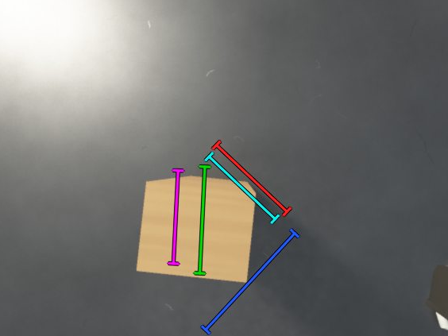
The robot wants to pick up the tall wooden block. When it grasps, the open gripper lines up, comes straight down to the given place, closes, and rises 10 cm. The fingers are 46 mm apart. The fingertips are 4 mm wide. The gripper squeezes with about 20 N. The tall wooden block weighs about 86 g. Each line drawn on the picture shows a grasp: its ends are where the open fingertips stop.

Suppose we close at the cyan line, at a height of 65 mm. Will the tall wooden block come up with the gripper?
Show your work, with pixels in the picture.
Open fingertips: (209, 156) and (275, 219)
Way in: clear.
The fingers overlap it by 45 mm from their tips.
They meet a corner or a slope.
That's too steep for friction to hold.
Answer: No
